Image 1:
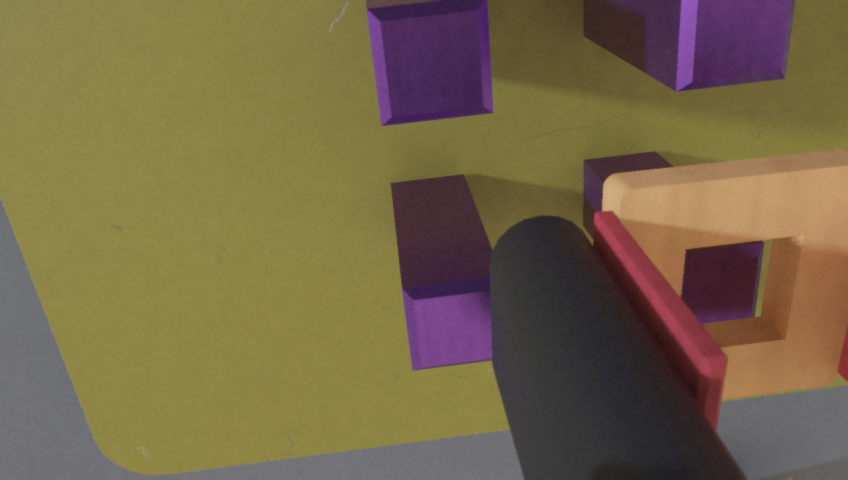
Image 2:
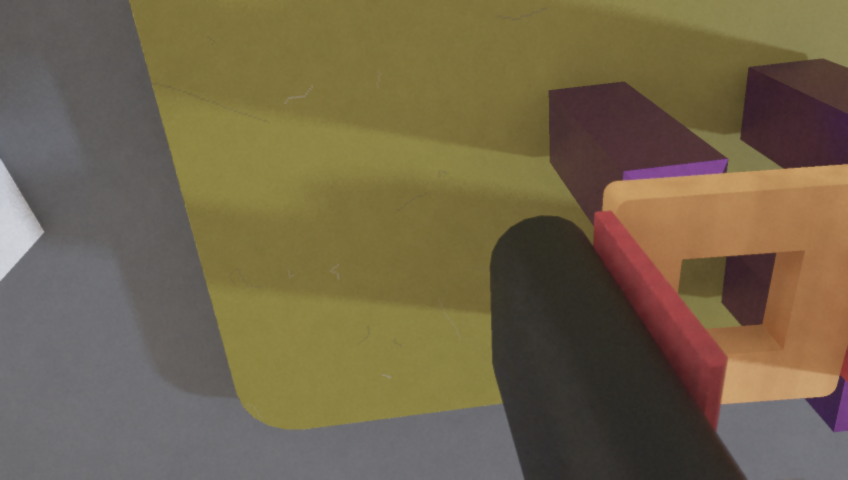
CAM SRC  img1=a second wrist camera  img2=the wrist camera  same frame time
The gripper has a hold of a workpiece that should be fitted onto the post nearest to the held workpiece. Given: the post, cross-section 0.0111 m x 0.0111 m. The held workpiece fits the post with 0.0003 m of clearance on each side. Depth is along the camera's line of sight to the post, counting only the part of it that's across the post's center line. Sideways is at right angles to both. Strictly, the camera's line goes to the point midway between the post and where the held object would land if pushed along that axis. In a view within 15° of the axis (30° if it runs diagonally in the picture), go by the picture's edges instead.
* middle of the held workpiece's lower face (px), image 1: [714, 274]
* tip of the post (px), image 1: [715, 297]
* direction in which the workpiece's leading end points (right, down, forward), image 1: [-0.12, -0.41, 0.90]
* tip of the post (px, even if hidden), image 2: [676, 217]
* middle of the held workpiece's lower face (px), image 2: [715, 282]
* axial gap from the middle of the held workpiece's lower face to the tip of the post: 4.5 mm
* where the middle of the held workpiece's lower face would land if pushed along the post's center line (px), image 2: [697, 261]
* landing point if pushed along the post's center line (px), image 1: [695, 255]
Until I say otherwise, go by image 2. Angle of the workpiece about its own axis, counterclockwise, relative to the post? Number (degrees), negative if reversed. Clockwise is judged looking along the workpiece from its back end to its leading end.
-2
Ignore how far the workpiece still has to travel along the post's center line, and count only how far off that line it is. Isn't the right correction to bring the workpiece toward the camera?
Yes
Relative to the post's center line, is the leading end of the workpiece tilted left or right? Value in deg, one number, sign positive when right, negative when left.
+3
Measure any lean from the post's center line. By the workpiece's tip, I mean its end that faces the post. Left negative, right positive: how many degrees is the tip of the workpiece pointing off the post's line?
3°
